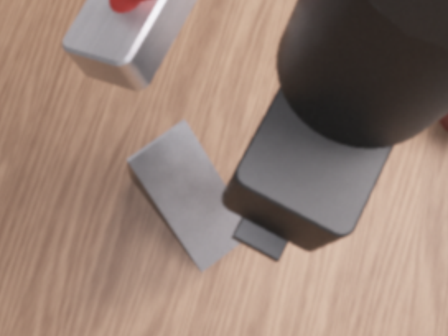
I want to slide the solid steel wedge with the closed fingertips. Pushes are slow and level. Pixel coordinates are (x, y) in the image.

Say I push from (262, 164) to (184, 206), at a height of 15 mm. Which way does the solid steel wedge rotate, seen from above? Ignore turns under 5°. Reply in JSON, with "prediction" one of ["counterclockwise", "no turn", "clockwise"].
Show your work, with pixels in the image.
In the image, it goes mostly left.
The center of mass is at (181, 186).
The push's line passes below the center of mass.
Pushing left, below the center of mass, turns it clockwise.
Answer: {"prediction": "clockwise"}
